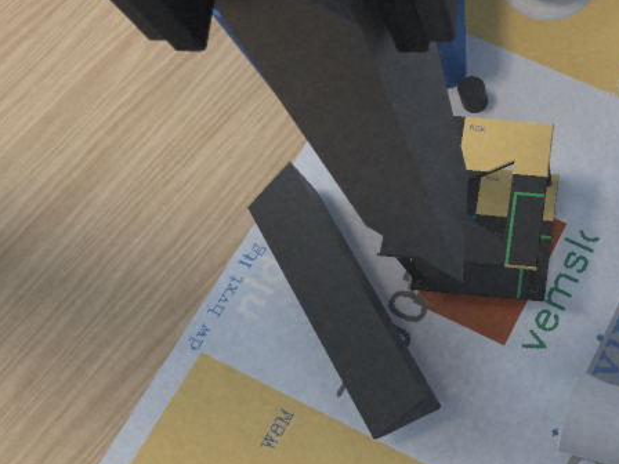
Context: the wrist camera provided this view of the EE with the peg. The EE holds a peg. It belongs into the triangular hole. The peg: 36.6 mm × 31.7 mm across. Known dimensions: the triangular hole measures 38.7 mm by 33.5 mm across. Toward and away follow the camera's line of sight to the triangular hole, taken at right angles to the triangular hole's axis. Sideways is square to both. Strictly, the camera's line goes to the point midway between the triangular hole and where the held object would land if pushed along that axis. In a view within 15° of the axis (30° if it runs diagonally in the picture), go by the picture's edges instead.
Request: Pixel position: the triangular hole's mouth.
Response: (484, 197)

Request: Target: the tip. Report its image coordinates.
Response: (433, 228)

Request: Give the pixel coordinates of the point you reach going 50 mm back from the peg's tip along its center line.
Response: (405, 164)

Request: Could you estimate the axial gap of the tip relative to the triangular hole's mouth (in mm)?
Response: 81.3 mm

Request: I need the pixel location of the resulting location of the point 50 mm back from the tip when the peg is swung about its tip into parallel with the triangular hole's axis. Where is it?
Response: (393, 162)

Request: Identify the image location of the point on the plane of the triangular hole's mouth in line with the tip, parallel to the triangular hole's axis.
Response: (471, 293)

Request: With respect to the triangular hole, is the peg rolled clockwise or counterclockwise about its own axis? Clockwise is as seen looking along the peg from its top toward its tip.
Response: counterclockwise

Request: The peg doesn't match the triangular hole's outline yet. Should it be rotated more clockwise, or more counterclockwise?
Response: It should be rotated more clockwise.

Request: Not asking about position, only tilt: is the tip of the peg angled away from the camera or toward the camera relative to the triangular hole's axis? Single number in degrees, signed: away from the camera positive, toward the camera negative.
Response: 2

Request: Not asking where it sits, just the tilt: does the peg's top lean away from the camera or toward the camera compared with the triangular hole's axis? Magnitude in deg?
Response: toward, 2 degrees

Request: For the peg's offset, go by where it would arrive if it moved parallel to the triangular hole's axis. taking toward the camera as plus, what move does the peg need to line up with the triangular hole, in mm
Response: -38.4 mm

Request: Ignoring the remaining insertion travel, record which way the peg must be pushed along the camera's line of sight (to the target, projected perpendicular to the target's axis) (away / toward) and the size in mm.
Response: Away, 38.4 mm
